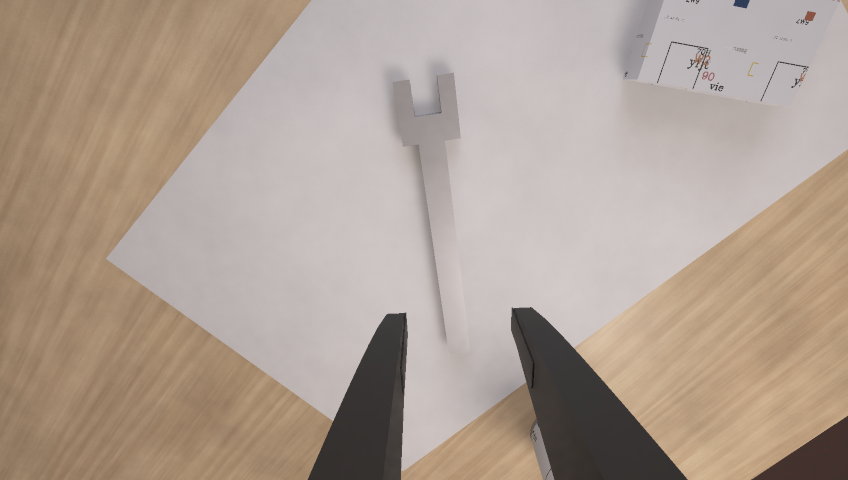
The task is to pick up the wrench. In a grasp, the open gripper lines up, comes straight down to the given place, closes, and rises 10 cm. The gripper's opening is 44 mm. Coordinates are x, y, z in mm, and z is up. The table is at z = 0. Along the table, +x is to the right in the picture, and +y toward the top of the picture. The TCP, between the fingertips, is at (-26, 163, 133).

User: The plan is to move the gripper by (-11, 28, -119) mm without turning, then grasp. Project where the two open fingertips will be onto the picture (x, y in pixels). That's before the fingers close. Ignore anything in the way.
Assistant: (396, 188) and (462, 185)

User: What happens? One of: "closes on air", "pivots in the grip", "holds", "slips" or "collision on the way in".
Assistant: closes on air

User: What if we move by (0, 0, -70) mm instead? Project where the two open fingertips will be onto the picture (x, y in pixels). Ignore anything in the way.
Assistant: (411, 256) and (486, 252)

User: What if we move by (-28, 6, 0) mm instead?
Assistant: (340, 311) and (445, 307)

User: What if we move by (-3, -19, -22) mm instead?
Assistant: (403, 331) and (493, 327)

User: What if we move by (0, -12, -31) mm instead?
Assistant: (409, 309) and (497, 305)
